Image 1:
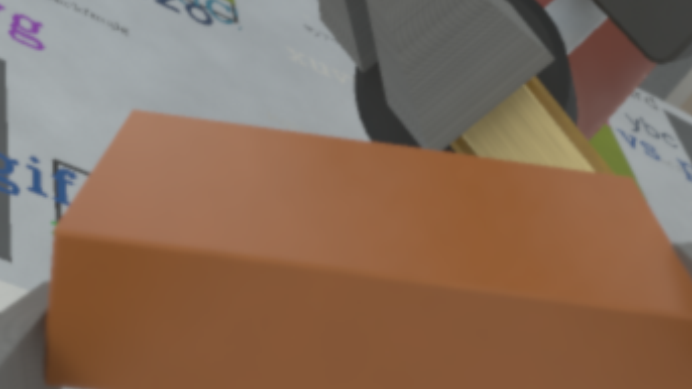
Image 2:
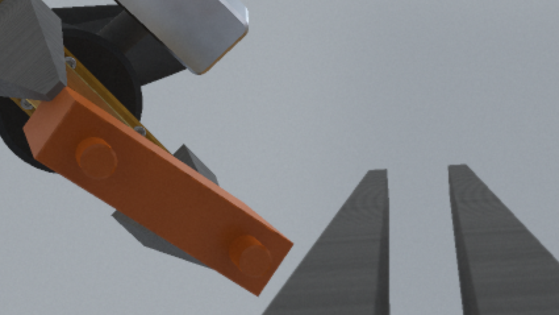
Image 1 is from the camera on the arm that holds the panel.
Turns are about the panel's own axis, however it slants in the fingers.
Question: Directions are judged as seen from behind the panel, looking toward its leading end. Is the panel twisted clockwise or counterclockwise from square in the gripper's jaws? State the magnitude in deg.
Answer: Clockwise, 11°
